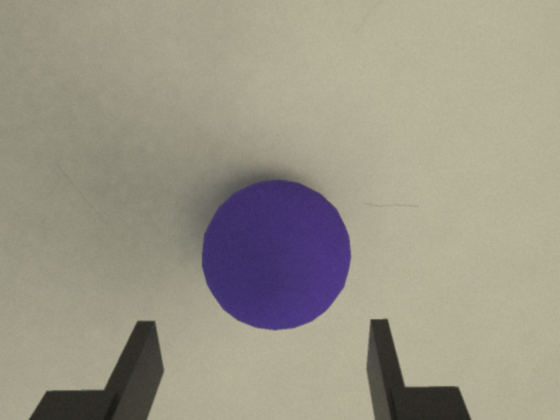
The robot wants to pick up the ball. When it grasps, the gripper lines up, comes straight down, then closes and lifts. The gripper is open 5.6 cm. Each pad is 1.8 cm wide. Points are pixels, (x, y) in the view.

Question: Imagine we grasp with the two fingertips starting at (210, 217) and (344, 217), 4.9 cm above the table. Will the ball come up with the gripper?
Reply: No.
